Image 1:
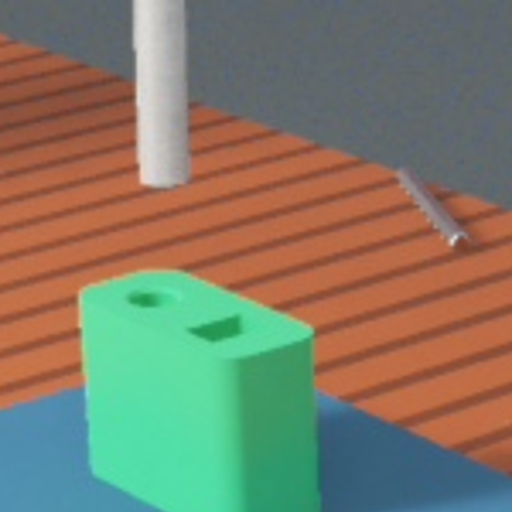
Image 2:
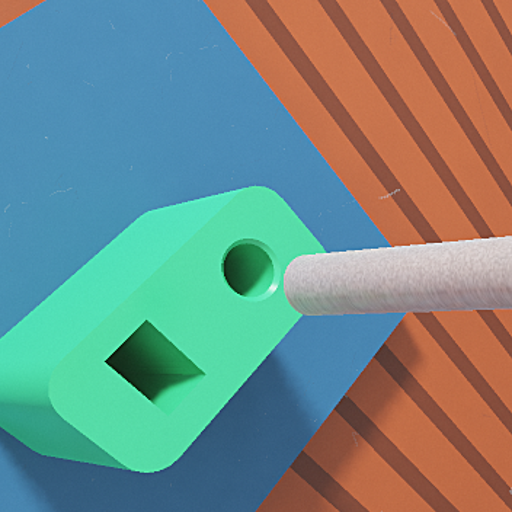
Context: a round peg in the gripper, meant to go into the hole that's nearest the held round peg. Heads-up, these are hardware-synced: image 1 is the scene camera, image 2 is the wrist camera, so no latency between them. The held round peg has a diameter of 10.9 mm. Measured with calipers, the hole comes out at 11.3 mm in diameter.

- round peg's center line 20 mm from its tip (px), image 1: (161, 88)
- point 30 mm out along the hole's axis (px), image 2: (340, 258)
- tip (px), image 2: (308, 285)
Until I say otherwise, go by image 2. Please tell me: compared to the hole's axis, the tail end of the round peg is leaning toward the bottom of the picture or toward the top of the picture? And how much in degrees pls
down, 1.5 deg
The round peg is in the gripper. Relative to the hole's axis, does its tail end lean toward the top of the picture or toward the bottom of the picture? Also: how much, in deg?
down, 1.5 deg
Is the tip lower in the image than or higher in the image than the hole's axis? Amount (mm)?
lower, 4.2 mm
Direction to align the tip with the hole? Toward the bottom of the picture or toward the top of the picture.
up
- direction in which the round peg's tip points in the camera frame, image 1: [0.00, 0.91, 0.41]
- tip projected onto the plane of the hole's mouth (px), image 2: (223, 293)
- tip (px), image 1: (164, 180)
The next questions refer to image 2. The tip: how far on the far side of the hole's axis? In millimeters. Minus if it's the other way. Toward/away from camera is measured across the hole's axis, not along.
-6.9
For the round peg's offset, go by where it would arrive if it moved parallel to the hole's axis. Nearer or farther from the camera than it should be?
nearer
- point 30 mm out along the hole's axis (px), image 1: (146, 167)
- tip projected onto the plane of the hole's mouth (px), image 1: (171, 306)
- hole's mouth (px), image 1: (154, 297)
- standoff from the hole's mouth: 29.1 mm
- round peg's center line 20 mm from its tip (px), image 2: (389, 280)
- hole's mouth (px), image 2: (251, 270)
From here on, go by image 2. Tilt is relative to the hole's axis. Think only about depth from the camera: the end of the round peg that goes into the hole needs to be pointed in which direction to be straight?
Away from the camera
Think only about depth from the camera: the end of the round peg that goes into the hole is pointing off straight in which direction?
Toward the camera
